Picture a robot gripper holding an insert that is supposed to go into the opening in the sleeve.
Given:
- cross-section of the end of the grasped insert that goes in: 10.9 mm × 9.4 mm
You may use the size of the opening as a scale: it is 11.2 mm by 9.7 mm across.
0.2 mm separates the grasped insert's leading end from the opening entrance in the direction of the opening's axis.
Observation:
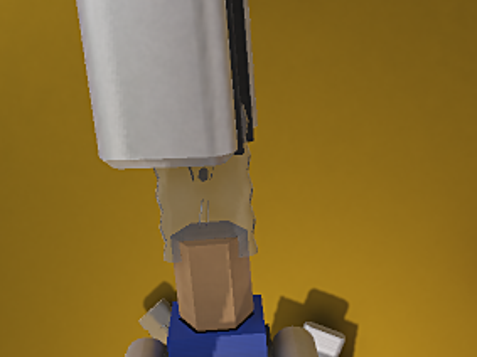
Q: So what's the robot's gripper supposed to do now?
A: It's lined up and straight, so slide it straight in.
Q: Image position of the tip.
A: (216, 314)
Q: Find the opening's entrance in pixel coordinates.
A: (216, 316)
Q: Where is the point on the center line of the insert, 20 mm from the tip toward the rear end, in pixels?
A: (203, 183)
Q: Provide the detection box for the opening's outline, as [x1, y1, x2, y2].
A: [180, 300, 252, 333]
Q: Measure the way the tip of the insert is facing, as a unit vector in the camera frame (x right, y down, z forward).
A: [0.09, 0.95, 0.30]
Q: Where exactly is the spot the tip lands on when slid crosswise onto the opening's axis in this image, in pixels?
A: (216, 315)
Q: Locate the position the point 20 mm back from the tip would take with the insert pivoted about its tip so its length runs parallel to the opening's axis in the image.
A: (203, 183)
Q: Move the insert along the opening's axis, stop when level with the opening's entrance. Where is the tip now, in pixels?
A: (216, 315)
